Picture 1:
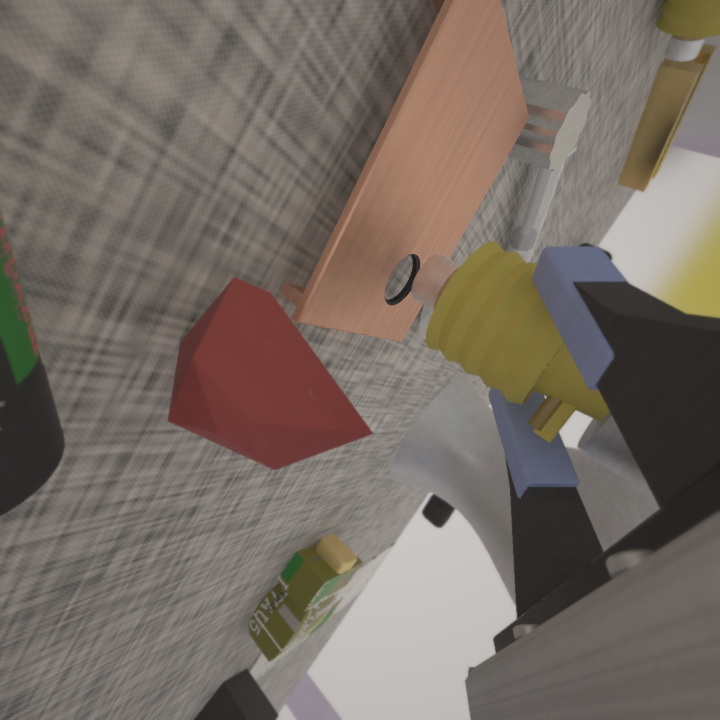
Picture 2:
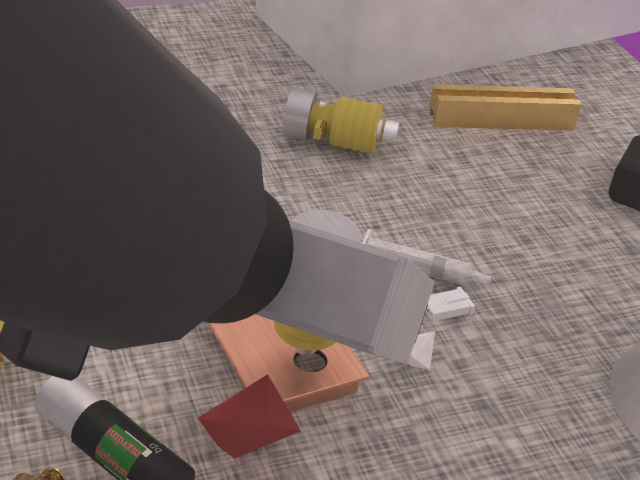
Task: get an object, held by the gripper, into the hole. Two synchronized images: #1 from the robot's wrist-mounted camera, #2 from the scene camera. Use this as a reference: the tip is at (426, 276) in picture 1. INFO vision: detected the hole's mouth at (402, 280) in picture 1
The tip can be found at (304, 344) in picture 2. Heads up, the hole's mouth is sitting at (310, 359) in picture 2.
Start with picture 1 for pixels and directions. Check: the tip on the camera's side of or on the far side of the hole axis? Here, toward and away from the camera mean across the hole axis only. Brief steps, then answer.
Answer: Picture 1: tip at (426, 276), hole at (402, 280)
Picture 2: tip at (304, 344), hole at (310, 359)
Let g be the gap along the axis, d the offset away from picture 1's camera, and s the offset downward in picture 1
s ≈ -3.6 mm
In picture 1 it looks 4.8 mm out along the axis: 0.88 g + 0.47 d + 0.01 s = 4.8
In picture 2 it looks -3.6 mm across the axis (right is positive): 0.85 d + 0.52 s = -3.6
Solving: g = 6.6 mm, d = -2.0 mm
Final answer: Camera's side
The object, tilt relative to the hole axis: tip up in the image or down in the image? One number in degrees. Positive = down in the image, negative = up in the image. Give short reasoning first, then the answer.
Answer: Tip at (426, 276)
30 mm back along its center line: (535, 340)
If it were straight, that would be at (537, 335)
The difference has a component of 4.6 px down in the image
At about 4.76 px/mm, that's 4.6 / 4.76 = 1.0 mm
Its rear end leans asin(1.0 / 30) = 2° that way, so its tip points up in the image
Final answer: -2
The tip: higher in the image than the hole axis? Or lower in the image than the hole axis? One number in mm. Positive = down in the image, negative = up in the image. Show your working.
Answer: Tip at (426, 276), hole at (402, 280)
Gap along the axis ≈ 6.5 mm
Pushed straight in, it lands at (406, 266)
Its miss has a component of 14.2 px up in the image
Scale that way ≈ 3.93 px/mm
Offset = 14.2 / 3.93 = 3.6 mm
Final answer: -3.6
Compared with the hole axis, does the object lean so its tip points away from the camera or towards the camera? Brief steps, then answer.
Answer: Tip at (426, 276)
30 mm back along its center line: (535, 340)
If it were straight, that would be at (537, 335)
The difference has a component of 0.7 px away from the camera
At about 0.7 px/mm, that's 0.7 / 0.7 = 1.0 mm
Its rear end leans asin(1.0 / 30) = 2° that way, so its tip points towards the camera
Final answer: Towards
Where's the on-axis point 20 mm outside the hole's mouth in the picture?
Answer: (466, 316)
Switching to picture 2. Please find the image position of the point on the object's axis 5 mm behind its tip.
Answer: (305, 336)
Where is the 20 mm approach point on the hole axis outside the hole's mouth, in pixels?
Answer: (315, 325)
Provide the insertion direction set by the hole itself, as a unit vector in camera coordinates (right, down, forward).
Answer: [-0.10, 0.78, 0.62]
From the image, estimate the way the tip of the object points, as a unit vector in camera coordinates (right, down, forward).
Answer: [-0.14, 0.77, 0.63]
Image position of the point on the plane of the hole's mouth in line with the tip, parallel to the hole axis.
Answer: (302, 355)
